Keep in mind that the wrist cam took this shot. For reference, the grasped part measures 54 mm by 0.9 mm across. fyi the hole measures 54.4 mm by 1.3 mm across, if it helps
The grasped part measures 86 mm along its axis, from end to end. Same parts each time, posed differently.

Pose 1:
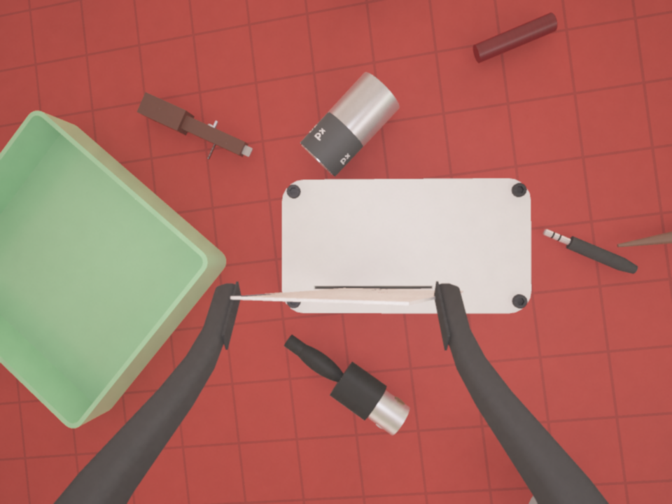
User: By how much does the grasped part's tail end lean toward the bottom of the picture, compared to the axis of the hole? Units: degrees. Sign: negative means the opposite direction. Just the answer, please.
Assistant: -2.0

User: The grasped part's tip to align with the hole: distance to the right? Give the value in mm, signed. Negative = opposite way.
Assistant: -11.5

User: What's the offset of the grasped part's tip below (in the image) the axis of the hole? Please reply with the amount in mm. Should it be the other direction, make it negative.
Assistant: +0.5

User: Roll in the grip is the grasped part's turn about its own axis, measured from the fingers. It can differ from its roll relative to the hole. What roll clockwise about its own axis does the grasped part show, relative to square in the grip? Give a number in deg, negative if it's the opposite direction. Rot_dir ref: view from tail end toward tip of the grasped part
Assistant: +0.4

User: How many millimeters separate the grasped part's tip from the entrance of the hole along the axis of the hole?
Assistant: Hard to tell when looking along the axis: probably 3 to 26 mm. A look from the side would help.

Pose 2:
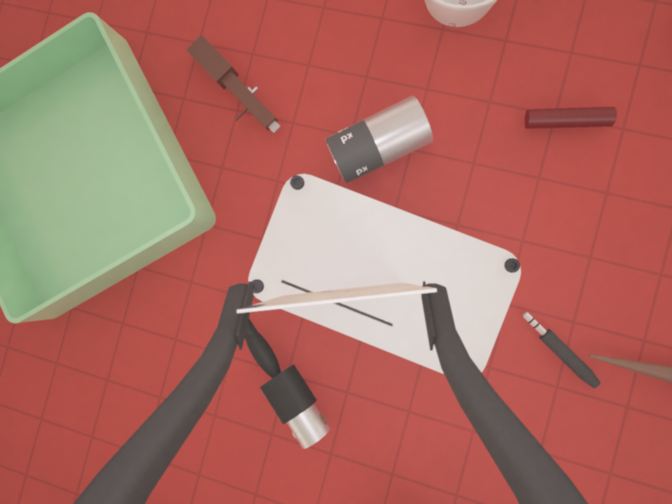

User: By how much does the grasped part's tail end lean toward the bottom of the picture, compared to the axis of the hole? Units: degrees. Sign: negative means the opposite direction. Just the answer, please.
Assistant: -1.7

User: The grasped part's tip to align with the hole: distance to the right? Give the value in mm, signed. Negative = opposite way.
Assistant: -2.9

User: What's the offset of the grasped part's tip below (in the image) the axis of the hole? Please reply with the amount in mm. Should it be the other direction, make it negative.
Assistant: -6.1

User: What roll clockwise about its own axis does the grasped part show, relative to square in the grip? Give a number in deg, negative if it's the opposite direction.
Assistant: -6.1

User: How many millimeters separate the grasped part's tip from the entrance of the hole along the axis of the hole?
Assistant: Hard to tell when looking along the axis: probably 0 to 17 mm. A look from the side would help.

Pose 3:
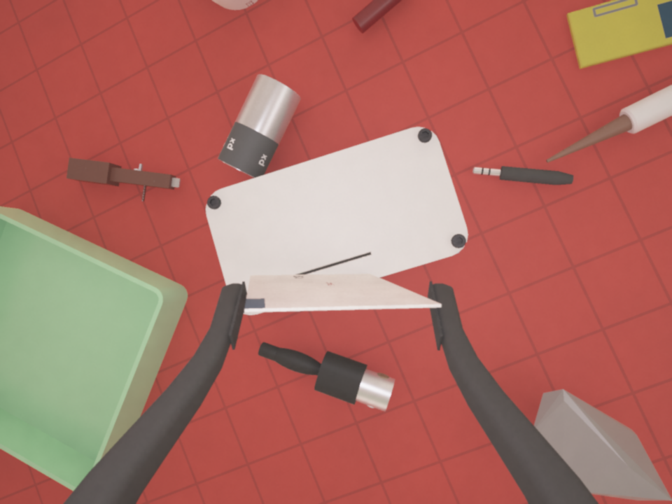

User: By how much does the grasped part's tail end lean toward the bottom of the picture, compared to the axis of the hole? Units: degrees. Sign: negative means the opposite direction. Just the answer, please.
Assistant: +5.5

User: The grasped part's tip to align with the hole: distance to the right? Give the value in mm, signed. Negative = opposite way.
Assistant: +0.7

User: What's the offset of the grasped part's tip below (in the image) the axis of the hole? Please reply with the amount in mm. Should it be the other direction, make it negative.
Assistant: +2.4

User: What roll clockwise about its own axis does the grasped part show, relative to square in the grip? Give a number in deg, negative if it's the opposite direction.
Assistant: +0.4

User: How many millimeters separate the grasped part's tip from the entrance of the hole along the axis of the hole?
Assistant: Hard to tell when looking along the axis: probably 0 to 22 mm. A look from the side would help.

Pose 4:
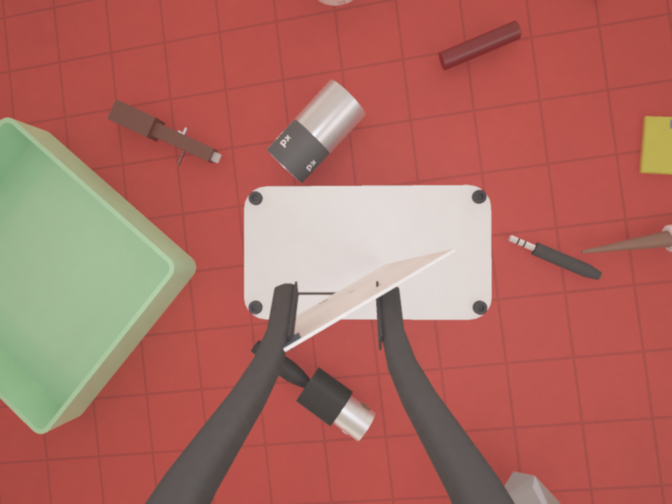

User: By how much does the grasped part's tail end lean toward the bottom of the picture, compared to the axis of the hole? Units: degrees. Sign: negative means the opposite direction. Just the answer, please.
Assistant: -3.6

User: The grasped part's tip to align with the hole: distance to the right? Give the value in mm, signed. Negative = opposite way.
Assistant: -0.2

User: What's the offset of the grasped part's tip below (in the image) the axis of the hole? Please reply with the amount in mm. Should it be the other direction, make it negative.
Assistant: -0.1

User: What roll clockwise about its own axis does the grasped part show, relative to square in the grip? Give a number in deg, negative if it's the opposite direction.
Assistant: -29.7

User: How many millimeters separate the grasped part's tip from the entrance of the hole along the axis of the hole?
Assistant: Hard to tell when looking along the axis: probably 0 to 23 mm. A look from the side would help.

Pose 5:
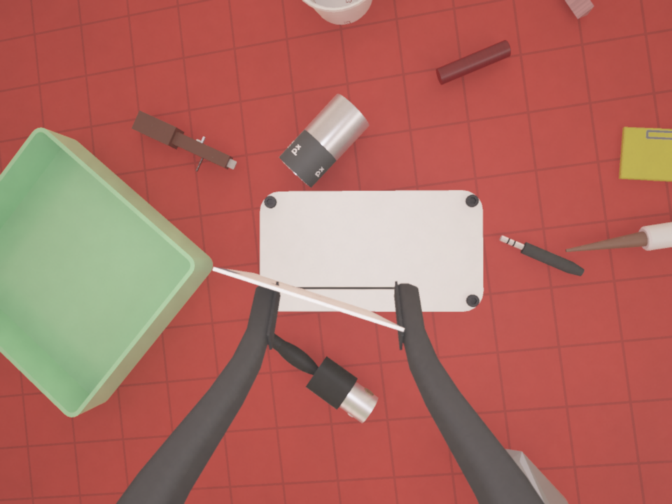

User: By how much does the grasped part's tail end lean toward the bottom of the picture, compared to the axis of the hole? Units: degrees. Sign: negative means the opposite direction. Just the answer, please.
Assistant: -2.8

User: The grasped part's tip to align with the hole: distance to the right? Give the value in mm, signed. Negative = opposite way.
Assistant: +13.4

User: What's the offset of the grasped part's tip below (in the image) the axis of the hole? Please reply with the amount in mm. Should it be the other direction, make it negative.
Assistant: +0.1

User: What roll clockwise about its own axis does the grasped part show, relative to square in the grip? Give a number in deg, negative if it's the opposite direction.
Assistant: +17.9

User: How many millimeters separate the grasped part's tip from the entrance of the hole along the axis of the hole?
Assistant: Hard to tell when looking along the axis: probably 22 to 47 mm. A look from the side would help.

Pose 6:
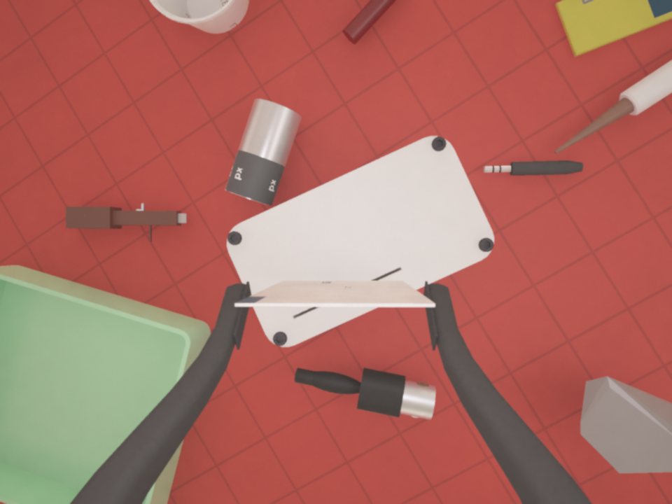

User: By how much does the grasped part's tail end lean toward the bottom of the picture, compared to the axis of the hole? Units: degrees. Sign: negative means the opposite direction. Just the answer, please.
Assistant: +1.5

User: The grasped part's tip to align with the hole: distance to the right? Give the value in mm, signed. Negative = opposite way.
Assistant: +2.0

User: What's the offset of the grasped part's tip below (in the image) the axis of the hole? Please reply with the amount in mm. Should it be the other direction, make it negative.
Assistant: -5.4

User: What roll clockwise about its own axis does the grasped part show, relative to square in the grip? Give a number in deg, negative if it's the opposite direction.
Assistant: 0.0

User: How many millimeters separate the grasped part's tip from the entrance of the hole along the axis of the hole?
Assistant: Hard to tell when looking along the axis: probably 0 to 20 mm. A look from the side would help.

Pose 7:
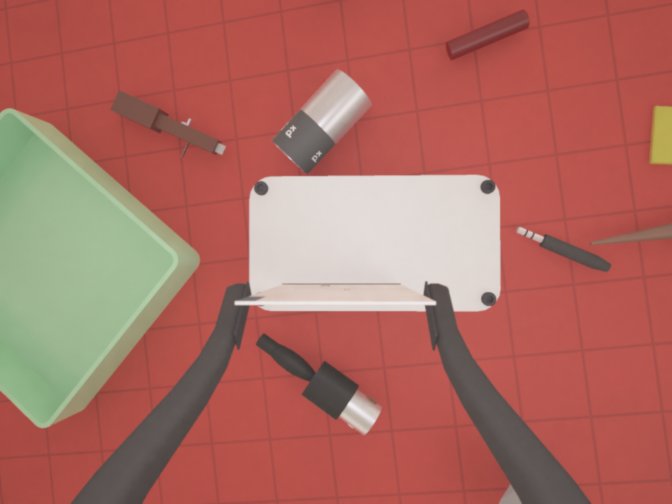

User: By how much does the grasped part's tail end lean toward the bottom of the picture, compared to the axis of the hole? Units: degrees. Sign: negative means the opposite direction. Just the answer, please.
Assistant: 0.0

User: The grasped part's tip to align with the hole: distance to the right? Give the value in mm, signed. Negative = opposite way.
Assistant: 0.0

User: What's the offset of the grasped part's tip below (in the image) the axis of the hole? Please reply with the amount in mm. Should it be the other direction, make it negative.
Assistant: 0.0

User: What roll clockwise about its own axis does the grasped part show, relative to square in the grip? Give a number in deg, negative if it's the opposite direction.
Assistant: 0.0

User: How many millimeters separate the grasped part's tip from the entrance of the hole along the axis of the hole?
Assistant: Hard to tell when looking along the axis: probably 0 to 18 mm. A look from the side would help.

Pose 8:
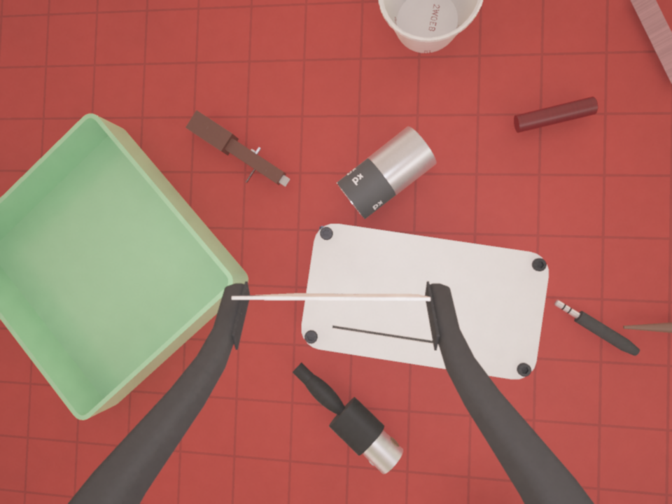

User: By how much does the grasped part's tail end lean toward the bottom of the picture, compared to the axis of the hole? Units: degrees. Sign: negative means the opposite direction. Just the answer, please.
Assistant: -3.6

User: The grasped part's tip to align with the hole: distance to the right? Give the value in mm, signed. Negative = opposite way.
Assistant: +15.3

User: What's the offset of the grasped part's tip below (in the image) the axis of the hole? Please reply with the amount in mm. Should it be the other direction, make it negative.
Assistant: -21.0

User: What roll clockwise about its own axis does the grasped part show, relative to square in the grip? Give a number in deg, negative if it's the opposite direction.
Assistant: +0.2

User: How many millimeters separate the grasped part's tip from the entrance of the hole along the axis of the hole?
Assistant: Hard to tell when looking along the axis: probably 10 to 34 mm. A look from the side would help.
